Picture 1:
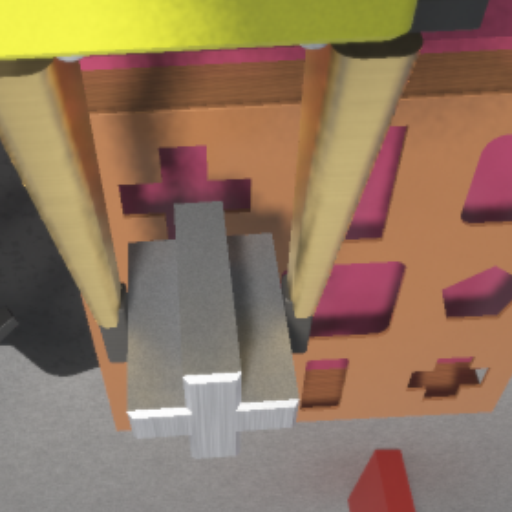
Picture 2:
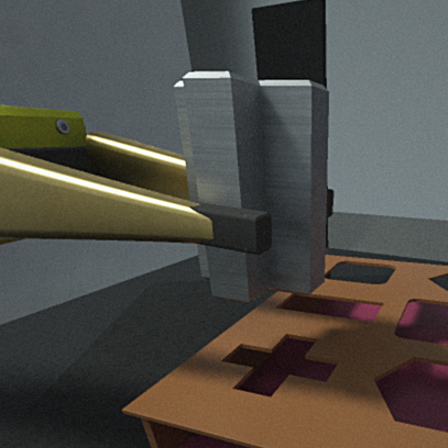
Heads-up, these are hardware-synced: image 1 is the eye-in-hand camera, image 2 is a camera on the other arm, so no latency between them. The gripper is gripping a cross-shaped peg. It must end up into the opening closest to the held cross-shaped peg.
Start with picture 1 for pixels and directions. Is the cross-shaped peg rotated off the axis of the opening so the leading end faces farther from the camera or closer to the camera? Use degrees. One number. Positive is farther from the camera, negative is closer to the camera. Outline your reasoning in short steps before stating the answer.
If it were straight, the cross-shaped peg would be seen about 46° from end-on
It's seen about 48° from end-on
Its back end leans 48 - 46 = 2° farther from the camera, so its leading end points closer to the camera
Answer: -2
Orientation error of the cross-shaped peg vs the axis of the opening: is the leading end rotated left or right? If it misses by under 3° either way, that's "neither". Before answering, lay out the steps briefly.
Leading end at (200, 249)
50 mm back along its center line: (213, 407)
If it were straight, that would be at (208, 404)
The difference has a component of 5.1 px right
At about 4.25 px/mm, that's 5.1 / 4.25 = 1.2 mm
Its back end leans asin(1.2 / 50) = 1° that way, so its leading end points left
Answer: neither
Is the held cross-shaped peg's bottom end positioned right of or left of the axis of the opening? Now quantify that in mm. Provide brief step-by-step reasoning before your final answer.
Leading end at (200, 249), opening at (186, 198)
Gap along the axis ≈ 27.6 mm
Pushed straight in, it lands at (197, 184)
Its miss has a component of 11.9 px right
Scale that way ≈ 3.24 px/mm
Offset = 11.9 / 3.24 = 3.7 mm
Answer: right, 3.7 mm
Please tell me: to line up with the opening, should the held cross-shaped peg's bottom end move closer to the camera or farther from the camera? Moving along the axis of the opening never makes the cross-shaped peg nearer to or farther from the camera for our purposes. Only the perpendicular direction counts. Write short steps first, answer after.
Picture 1: leading end at (200, 249), opening at (186, 198)
Picture 2: leading end at (263, 282), opening at (279, 361)
Let g be the gap along the axis, d the offset away from picture 1's camera, and s the offset to the right in picture 1
s ≈ 3.7 mm
In picture 1 it looks 14.2 mm out along the axis: 0.67 g + 0.74 d - 0.01 s = 14.2
In picture 2 it looks 26.7 mm out along the axis: 0.86 g - 0.26 d + 0.45 s = 26.7
Solving: g = 27.4 mm, d = -5.6 mm
Answer: farther
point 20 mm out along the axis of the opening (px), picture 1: (187, 245)
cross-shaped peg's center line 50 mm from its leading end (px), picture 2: (252, 102)
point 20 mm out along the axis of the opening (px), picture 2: (275, 310)
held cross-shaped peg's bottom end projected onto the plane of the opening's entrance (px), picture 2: (270, 353)
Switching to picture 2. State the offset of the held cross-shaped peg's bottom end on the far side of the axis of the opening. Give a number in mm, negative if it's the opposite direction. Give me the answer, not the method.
6.1
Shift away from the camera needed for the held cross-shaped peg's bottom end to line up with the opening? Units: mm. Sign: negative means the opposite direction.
-6.1
